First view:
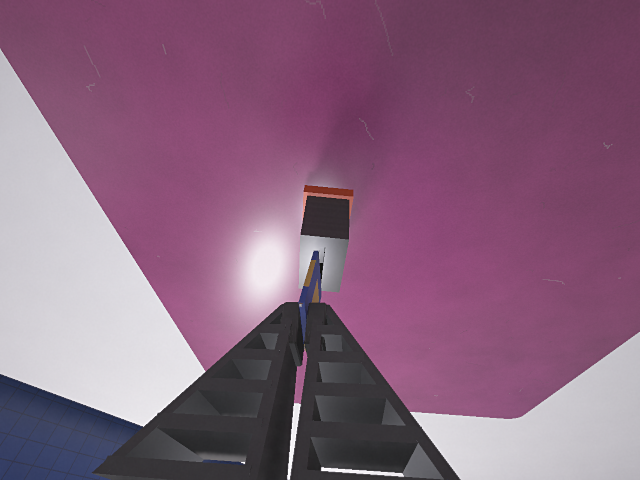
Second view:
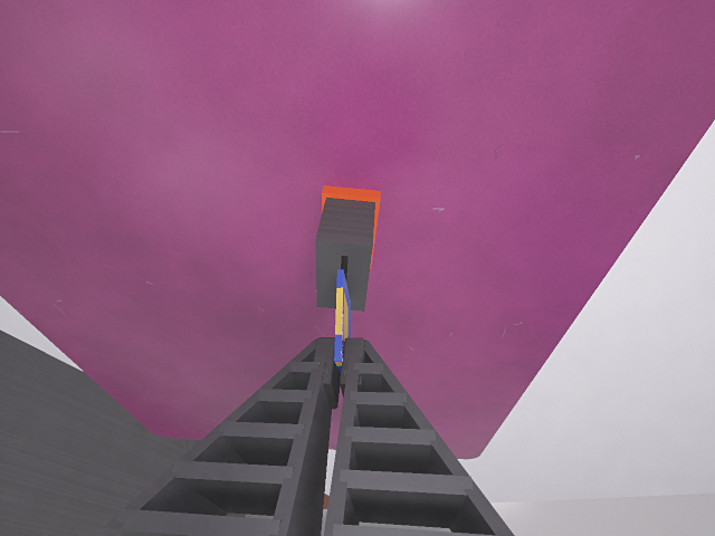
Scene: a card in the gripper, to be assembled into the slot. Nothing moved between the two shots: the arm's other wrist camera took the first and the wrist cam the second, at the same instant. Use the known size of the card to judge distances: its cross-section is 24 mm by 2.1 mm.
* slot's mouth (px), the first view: (320, 266)
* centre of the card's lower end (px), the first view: (317, 273)
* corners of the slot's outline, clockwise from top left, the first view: (319, 246), (325, 247), (321, 283), (316, 282)
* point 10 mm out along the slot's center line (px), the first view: (318, 284)
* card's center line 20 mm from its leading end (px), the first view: (310, 304)
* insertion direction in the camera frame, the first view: [0.07, -0.69, 0.72]
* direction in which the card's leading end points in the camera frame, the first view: [0.14, -0.51, 0.85]
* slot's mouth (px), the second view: (343, 279)
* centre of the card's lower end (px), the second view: (344, 286)
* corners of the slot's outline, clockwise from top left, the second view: (341, 255), (348, 256), (345, 300), (339, 299)
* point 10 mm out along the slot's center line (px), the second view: (340, 299)
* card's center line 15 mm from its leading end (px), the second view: (343, 324)
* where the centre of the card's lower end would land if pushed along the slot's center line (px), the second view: (345, 279)
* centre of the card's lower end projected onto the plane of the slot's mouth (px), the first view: (318, 266)

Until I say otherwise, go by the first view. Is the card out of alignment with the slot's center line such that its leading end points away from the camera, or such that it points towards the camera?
away

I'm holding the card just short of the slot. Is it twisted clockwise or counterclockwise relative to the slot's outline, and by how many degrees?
Counterclockwise, 8 degrees.

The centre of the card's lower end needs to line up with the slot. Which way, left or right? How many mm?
1 mm right

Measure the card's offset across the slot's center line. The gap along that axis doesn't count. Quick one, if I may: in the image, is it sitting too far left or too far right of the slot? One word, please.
left

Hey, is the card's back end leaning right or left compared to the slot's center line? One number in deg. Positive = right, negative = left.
-5

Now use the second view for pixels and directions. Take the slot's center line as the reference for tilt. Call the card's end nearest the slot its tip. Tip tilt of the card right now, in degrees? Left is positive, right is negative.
+6°

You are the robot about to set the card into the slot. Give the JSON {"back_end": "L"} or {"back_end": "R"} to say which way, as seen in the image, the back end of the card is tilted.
{"back_end": "R"}
